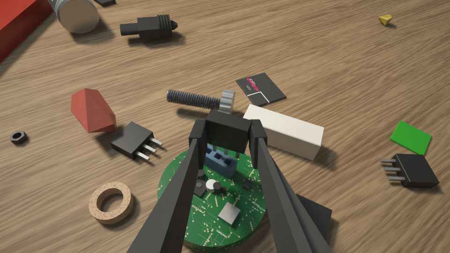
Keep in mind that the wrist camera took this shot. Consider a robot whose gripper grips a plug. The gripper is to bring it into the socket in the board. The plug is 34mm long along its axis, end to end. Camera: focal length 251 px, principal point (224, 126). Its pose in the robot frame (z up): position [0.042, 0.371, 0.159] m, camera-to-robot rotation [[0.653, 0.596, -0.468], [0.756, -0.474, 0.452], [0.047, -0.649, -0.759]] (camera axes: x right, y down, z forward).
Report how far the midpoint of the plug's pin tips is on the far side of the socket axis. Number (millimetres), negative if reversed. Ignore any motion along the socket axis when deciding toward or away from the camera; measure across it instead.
-0.1
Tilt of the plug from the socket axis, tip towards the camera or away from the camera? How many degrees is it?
1 degree away
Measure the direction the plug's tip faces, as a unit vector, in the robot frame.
[-0.01, 0.01, -1.00]
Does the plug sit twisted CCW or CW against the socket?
It sits twisted 14° CCW.
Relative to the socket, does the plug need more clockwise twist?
Yes.
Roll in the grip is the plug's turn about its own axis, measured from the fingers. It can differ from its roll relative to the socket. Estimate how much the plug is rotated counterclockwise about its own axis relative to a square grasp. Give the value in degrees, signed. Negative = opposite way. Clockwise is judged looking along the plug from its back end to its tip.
-18
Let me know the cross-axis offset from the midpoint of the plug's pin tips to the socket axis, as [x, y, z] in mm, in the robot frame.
[-3.7, -3.8, 0.0]
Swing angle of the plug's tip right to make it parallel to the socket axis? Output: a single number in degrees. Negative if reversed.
0
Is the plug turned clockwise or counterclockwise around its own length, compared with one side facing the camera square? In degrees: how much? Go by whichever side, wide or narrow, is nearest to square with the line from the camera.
14 degrees clockwise
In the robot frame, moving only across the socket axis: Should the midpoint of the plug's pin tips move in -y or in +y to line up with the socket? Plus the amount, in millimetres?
3.8 mm -y
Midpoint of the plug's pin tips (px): (226, 153)
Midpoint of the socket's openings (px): (218, 156)
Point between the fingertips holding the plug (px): (227, 133)
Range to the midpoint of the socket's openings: 17.3 cm
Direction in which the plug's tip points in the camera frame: [-0.04, 0.64, 0.77]
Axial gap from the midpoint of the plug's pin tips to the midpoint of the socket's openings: 3.8 mm
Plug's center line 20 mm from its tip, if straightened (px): (227, 134)
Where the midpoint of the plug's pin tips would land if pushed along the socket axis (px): (225, 156)
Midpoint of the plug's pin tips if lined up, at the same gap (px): (218, 152)
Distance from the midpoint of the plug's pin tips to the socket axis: 5.3 mm
